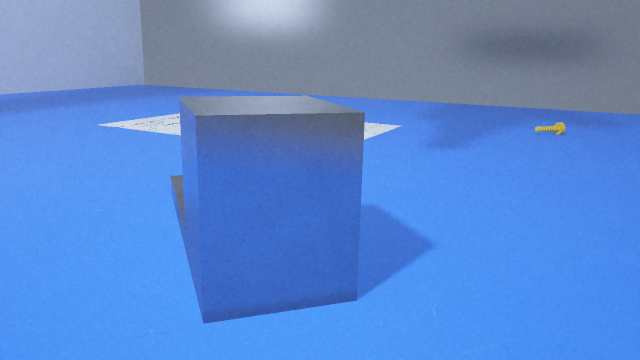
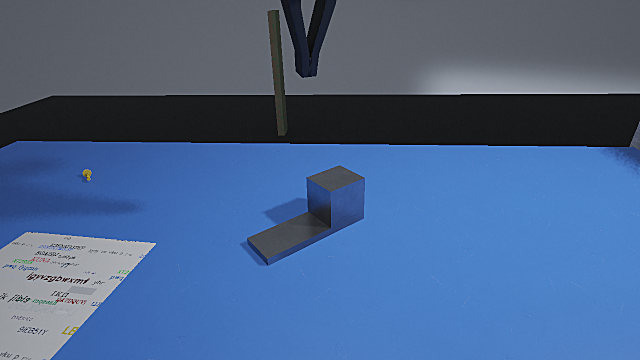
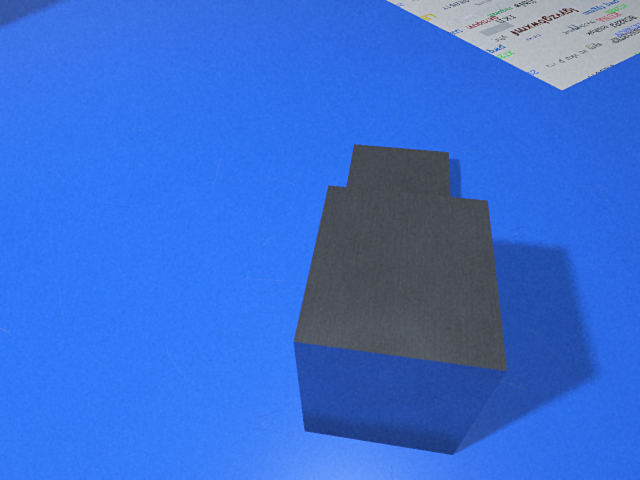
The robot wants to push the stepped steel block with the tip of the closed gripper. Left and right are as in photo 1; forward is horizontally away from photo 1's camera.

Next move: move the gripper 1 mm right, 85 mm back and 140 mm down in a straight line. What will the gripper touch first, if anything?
Nothing
